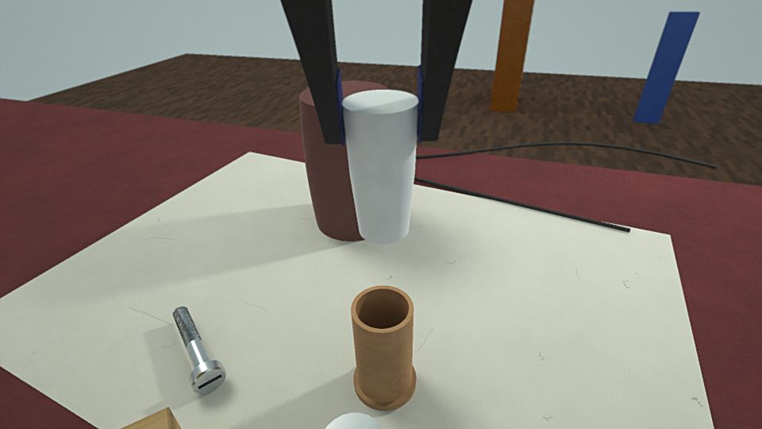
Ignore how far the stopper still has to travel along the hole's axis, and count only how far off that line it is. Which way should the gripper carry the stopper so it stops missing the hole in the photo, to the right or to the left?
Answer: It should carry it to the left.
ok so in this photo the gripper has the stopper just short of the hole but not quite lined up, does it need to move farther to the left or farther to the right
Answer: farther to the left
